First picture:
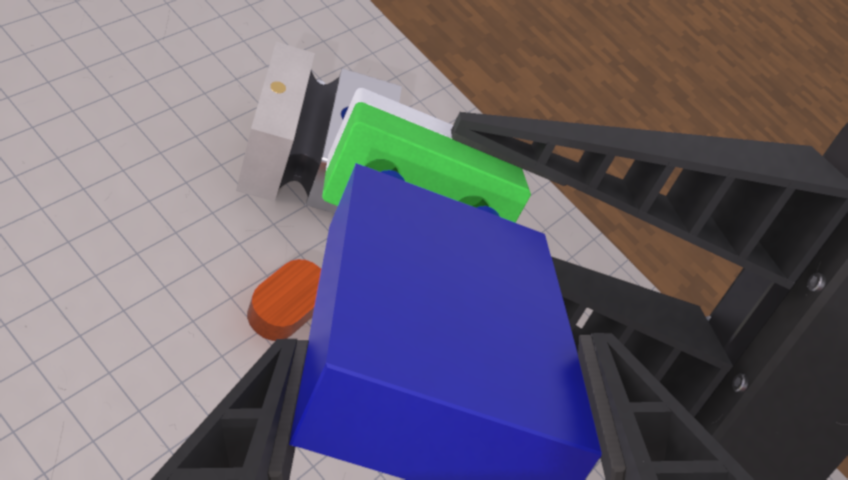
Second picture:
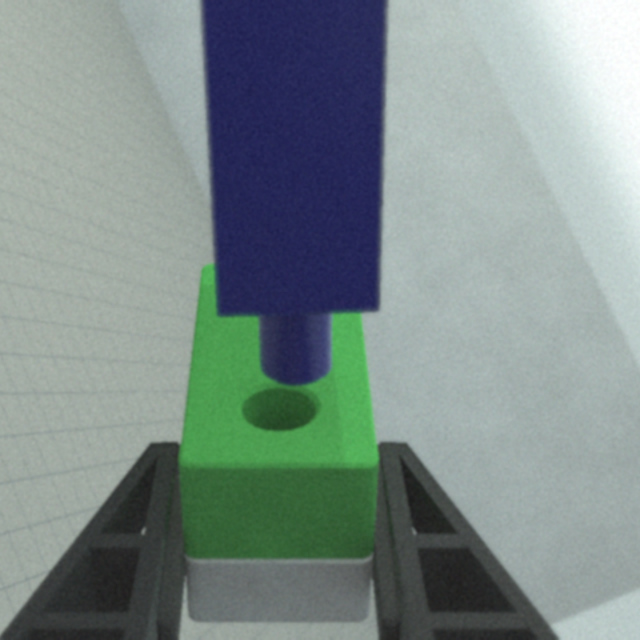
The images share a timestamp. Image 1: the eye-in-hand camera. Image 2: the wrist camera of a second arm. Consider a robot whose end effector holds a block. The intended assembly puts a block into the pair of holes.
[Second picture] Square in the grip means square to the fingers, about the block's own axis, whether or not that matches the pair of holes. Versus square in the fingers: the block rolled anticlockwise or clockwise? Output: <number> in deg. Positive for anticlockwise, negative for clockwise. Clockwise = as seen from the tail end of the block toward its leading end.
-24

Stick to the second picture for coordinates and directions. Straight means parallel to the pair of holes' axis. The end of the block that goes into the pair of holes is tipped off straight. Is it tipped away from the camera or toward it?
toward

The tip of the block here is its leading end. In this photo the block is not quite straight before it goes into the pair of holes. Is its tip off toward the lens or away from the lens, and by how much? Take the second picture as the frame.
Toward the lens, 2°

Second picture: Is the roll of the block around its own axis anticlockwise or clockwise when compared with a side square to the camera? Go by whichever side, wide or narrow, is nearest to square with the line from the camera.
Anticlockwise

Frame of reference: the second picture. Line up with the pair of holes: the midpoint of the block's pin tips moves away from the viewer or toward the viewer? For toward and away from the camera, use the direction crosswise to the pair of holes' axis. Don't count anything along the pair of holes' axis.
Away

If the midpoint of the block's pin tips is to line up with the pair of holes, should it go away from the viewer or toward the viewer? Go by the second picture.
Away

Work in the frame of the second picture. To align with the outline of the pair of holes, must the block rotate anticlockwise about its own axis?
No

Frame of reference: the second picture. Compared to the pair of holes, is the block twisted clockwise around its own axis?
No

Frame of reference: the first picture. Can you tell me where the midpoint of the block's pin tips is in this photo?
[436, 203]

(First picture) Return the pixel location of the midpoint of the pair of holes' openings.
[427, 196]

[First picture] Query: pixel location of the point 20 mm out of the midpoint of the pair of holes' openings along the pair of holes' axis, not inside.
[431, 237]

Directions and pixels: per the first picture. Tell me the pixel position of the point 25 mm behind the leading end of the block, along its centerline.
[438, 258]

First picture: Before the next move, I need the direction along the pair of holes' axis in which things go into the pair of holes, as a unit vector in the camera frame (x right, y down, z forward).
[-0.05, -0.47, 0.88]

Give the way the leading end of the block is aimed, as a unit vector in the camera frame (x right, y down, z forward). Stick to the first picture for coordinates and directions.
[-0.01, -0.48, 0.88]

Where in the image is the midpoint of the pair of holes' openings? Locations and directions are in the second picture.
[278, 350]

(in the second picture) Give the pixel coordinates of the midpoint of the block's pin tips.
[292, 316]

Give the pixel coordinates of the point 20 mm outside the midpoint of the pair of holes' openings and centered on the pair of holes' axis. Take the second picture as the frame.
[278, 203]

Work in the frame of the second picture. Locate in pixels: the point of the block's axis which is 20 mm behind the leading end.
[289, 160]

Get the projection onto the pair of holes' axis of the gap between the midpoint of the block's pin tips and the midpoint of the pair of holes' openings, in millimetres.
5.6

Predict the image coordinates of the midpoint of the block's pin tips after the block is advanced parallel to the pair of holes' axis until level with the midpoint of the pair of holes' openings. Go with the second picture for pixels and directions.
[291, 355]

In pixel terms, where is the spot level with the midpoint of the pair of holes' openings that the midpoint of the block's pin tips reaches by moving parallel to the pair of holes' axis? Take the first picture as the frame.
[435, 192]

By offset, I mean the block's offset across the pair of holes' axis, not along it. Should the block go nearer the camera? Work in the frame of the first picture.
No
